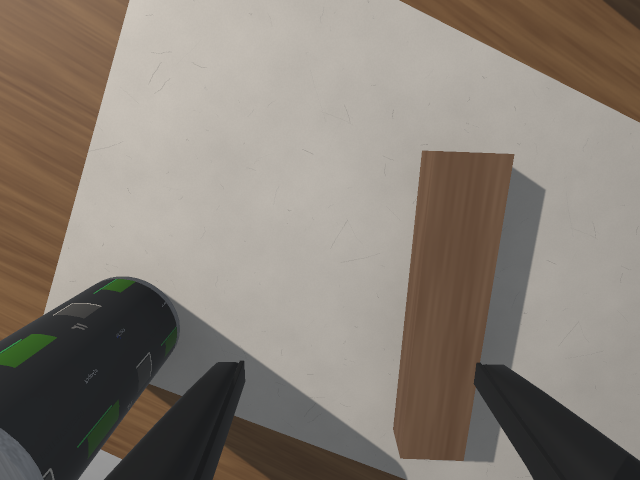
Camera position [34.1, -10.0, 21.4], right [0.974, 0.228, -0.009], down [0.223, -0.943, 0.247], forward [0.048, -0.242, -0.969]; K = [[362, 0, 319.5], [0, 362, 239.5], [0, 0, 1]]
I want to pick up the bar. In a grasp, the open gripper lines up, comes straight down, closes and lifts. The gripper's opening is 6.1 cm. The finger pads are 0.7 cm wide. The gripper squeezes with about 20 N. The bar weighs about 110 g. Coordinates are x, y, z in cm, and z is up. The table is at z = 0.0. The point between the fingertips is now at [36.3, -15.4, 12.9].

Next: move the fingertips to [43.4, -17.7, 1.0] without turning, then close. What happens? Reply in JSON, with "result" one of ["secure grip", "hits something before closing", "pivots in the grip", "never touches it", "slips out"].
{"result": "secure grip"}

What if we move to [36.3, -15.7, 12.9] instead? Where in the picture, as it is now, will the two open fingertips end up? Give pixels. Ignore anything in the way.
[242, 381] and [470, 383]
